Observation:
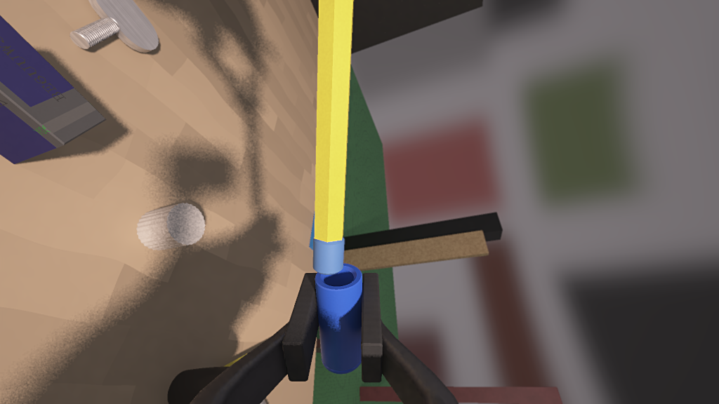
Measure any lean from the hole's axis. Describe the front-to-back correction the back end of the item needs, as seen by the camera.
Leaning toward the camera
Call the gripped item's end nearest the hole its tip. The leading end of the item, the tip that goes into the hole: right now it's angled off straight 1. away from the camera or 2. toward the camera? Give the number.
2
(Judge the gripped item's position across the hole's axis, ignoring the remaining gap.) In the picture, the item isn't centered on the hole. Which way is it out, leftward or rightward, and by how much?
Leftward, 4 mm
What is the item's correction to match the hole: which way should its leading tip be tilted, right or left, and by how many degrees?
Right, 5 degrees
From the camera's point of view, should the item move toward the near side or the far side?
Toward the far side.
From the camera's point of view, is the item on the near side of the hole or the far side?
The near side.
